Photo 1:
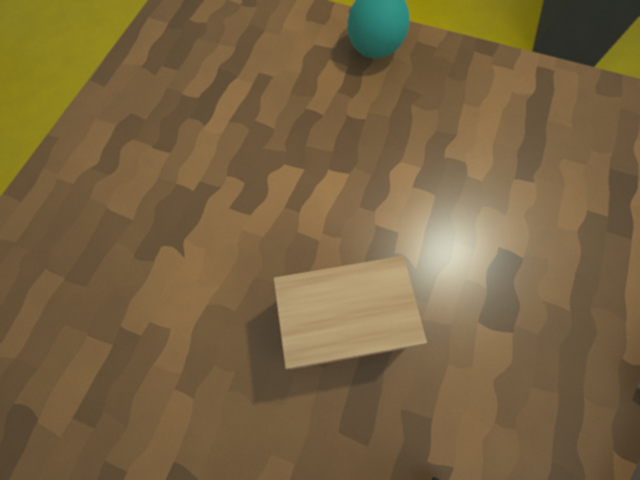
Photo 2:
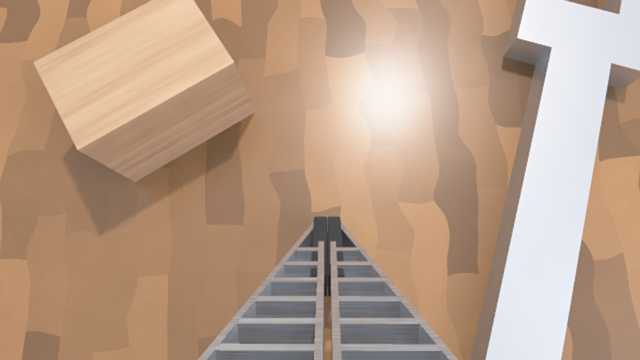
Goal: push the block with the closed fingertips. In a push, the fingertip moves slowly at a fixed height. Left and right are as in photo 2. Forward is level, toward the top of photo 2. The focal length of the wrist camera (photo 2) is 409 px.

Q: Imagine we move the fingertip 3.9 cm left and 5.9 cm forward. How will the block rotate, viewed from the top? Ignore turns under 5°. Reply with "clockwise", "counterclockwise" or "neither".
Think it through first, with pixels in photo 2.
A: The push goes from [327, 226] to [236, 91].
In photo 2, it goes mostly up.
The center of mass is at [157, 90]. Projected to the push's height, it's at [170, 106].
The push's line passes right of the center of mass.
Pushing up, right of the center of mass, turns it counterclockwise.
Answer: counterclockwise

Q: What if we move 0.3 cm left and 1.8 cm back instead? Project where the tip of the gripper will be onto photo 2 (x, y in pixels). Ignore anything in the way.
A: [319, 273]
